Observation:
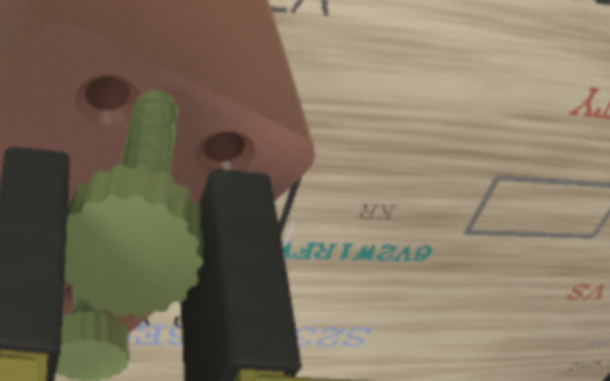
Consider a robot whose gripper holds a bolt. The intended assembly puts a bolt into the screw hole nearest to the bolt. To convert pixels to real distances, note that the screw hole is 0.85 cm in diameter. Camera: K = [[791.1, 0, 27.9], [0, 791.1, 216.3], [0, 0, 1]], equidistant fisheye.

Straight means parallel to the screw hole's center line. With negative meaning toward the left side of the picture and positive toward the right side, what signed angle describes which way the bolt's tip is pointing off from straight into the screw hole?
+7.5°

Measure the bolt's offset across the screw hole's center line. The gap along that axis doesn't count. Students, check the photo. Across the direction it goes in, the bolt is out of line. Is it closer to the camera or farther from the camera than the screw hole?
Closer

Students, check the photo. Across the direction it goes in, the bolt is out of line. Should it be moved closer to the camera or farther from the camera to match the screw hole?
Farther

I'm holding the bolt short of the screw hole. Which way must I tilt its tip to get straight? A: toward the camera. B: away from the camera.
A

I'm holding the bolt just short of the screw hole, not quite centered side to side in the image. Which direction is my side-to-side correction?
Leftward.

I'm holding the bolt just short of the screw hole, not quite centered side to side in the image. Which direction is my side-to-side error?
Rightward.

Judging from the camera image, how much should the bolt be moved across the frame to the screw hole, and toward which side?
8.7 mm toward the left
